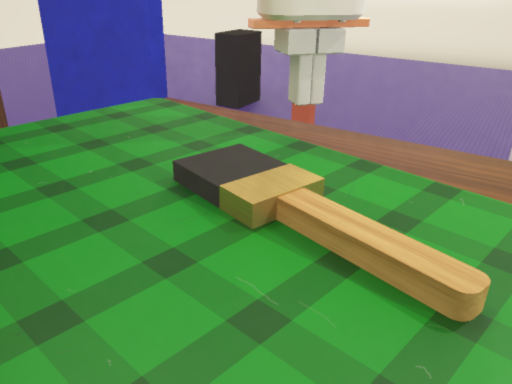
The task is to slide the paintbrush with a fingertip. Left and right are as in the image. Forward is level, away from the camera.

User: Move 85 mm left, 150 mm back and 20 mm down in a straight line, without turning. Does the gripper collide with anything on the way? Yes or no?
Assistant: Yes
